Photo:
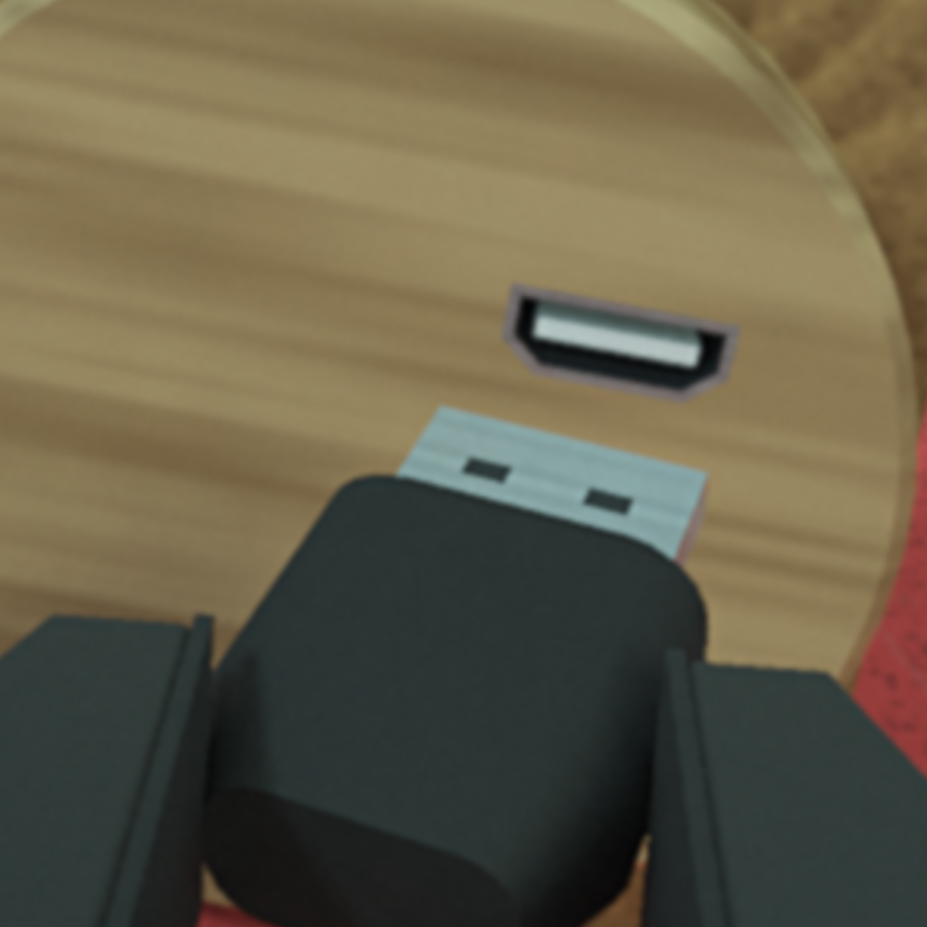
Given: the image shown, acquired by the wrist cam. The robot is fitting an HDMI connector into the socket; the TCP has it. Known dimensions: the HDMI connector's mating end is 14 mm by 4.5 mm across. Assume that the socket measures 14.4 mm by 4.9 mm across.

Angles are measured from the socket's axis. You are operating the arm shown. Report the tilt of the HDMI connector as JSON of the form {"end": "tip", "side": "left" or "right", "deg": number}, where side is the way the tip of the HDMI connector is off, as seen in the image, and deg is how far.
{"end": "tip", "side": "right", "deg": 17.4}
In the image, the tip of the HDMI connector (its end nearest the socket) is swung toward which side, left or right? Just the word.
right
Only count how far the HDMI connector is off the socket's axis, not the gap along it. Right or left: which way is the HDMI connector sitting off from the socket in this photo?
left
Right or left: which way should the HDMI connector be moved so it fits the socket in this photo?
right
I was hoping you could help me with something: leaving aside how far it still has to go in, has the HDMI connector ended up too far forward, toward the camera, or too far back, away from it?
forward
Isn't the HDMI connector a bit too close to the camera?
Yes
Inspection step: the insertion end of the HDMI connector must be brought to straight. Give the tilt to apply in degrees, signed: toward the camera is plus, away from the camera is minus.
-6.9°
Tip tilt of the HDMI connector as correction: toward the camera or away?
As correction, the tip should be tilted 6.9° away from the camera.
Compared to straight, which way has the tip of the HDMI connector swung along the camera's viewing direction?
Toward the camera
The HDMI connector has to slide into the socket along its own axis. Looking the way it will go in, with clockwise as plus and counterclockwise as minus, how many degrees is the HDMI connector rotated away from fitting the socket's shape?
-6.6°
